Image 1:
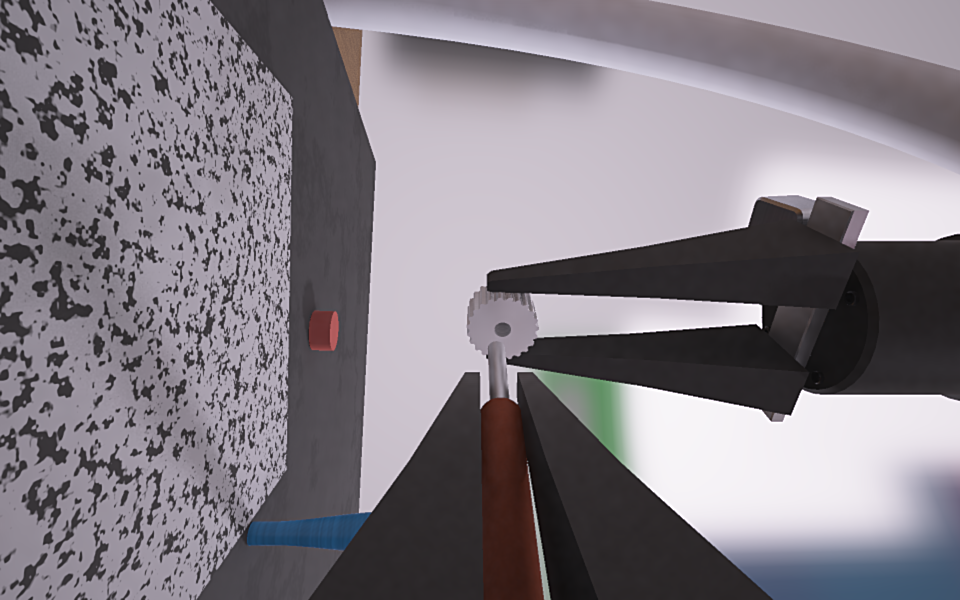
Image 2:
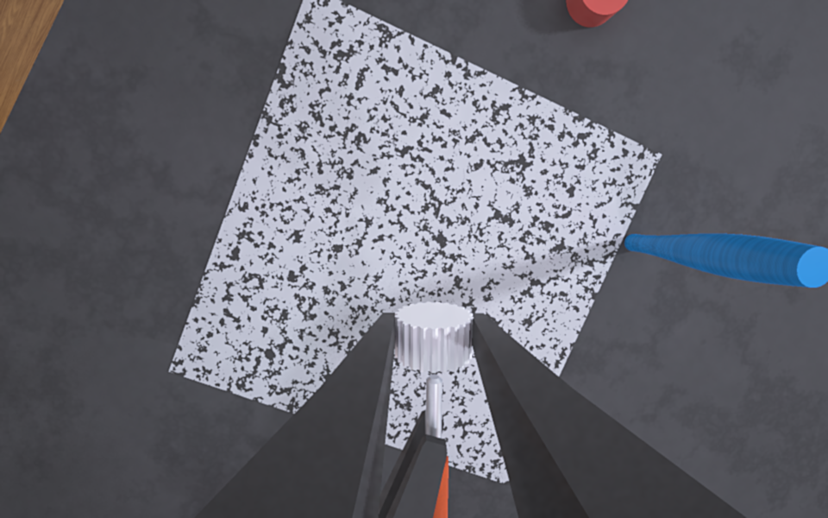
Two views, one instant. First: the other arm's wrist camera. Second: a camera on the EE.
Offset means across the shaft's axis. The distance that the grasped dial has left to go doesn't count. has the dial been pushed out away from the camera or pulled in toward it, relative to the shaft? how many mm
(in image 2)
pulled in toward the camera, 3 mm
